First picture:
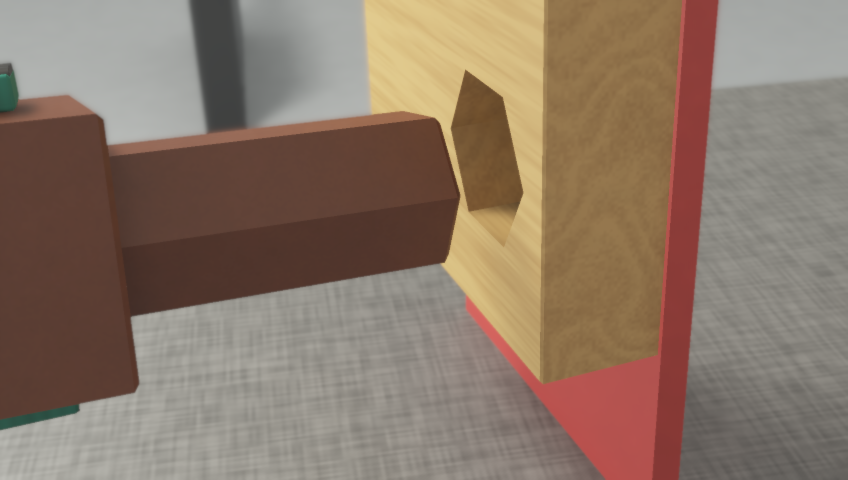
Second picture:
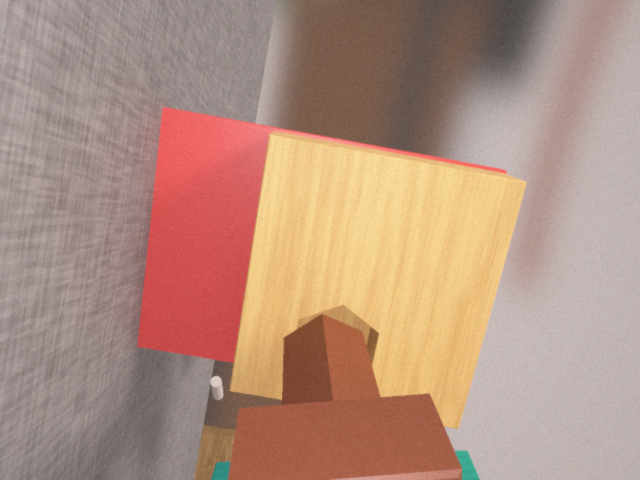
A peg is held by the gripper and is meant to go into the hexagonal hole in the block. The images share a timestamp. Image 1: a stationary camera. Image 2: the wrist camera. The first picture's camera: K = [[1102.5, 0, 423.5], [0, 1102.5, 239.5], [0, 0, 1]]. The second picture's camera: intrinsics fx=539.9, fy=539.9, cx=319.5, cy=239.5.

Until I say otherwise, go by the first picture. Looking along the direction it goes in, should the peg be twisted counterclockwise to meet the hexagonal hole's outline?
No.
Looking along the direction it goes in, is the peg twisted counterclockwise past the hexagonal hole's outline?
Yes.
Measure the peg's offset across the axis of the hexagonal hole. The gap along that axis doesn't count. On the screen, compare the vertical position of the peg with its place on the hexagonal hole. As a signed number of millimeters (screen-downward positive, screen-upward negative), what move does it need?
-2.8 mm
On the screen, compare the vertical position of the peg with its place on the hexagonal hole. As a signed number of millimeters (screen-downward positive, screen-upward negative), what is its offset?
+2.8 mm
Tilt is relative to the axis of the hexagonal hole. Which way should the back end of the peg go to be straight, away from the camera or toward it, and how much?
Away from the camera, 3.9 degrees.
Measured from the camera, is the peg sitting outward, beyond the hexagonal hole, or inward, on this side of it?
Outward
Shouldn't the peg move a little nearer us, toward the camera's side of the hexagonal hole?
Yes
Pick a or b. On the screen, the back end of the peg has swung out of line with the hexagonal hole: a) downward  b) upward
b
